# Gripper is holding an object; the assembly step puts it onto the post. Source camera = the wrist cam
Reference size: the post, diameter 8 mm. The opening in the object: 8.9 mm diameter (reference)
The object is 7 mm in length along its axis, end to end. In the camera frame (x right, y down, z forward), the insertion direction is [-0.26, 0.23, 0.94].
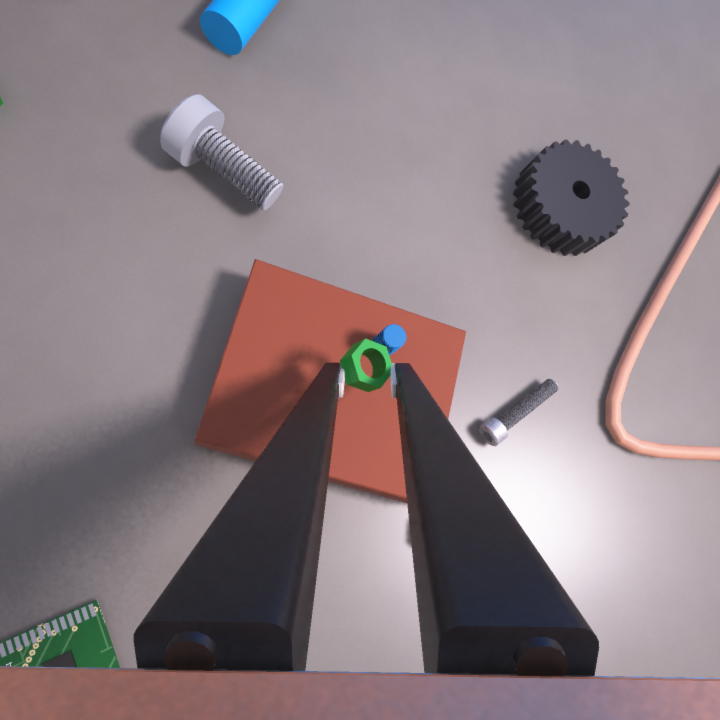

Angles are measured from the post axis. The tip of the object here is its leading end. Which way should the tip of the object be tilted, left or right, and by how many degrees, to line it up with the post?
Right, 18 degrees

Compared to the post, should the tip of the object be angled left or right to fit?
Right.

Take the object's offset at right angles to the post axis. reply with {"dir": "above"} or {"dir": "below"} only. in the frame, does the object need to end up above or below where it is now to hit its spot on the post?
{"dir": "above"}

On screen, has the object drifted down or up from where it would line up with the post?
Down

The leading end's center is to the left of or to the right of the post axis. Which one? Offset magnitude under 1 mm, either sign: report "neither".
left

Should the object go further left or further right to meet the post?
right

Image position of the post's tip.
[394, 335]

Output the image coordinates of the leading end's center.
[360, 368]

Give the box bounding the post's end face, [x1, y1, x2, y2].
[383, 324, 406, 347]

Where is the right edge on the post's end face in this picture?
[406, 336]

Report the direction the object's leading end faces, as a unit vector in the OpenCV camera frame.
[-0.55, 0.23, 0.81]

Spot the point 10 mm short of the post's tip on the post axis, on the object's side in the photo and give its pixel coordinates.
[405, 326]

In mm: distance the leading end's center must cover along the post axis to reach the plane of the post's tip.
4.4 mm

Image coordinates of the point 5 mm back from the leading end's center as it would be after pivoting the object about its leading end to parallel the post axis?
[364, 364]

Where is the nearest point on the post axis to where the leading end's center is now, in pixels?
[399, 332]

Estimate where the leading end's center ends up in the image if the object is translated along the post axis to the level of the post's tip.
[356, 371]
